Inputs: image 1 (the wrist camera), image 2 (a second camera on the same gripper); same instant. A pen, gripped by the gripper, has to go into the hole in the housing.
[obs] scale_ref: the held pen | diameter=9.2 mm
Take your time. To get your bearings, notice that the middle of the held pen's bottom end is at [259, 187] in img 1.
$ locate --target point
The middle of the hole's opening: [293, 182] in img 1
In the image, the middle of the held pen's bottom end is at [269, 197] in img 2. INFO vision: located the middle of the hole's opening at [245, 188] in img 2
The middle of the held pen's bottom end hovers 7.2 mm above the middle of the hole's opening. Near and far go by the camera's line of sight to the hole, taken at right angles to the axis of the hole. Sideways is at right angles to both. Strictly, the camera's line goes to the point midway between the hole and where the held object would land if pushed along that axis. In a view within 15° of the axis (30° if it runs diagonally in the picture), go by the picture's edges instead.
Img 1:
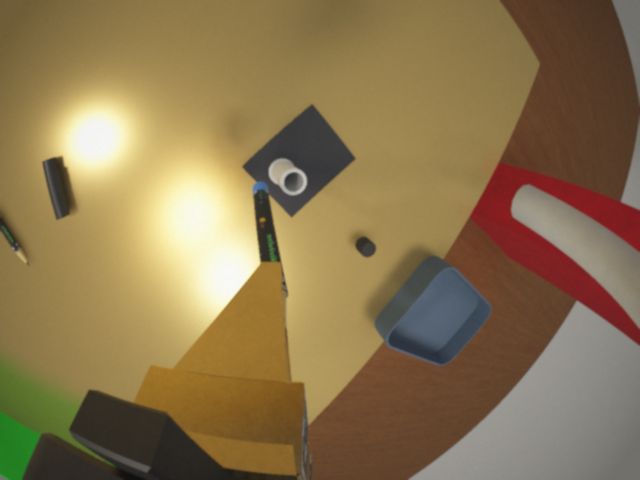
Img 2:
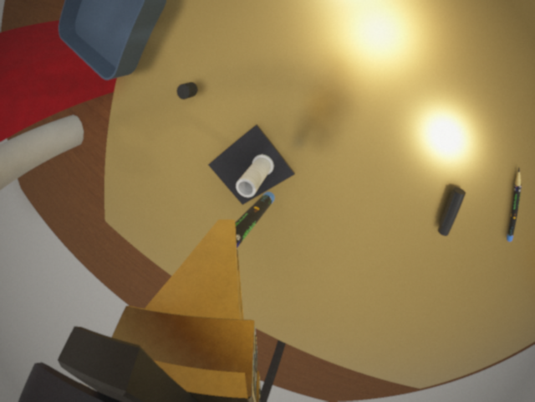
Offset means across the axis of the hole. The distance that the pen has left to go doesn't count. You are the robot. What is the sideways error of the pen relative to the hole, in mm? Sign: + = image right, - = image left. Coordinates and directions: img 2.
+20 mm
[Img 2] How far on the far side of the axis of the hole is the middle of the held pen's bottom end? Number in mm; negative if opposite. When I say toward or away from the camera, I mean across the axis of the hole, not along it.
-11
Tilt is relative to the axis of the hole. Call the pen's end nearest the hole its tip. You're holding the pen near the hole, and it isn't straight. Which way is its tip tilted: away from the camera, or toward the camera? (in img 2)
away
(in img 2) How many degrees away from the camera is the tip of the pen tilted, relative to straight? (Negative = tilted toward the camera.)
16°
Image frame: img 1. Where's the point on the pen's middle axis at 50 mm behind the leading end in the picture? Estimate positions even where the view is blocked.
[267, 240]
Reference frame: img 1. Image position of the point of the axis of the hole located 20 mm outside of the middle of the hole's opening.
[300, 188]
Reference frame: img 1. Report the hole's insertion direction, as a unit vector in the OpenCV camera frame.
[-0.29, -0.38, 0.88]
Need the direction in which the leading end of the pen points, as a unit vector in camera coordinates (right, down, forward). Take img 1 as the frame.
[-0.24, -0.64, 0.73]
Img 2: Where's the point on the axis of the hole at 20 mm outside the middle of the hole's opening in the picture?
[235, 201]
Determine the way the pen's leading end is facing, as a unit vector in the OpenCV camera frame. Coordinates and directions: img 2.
[0.24, -0.28, 0.93]
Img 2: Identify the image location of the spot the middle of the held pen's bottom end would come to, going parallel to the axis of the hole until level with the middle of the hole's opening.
[271, 192]
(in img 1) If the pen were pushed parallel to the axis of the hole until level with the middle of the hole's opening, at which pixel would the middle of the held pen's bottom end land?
[258, 185]
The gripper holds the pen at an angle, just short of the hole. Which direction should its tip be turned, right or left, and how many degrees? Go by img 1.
Left, 2 degrees
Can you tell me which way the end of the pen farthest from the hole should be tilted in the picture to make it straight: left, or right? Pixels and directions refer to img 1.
Right
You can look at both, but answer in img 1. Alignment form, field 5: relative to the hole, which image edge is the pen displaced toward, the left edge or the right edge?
Left edge
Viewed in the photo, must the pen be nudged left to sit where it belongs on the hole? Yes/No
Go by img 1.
No
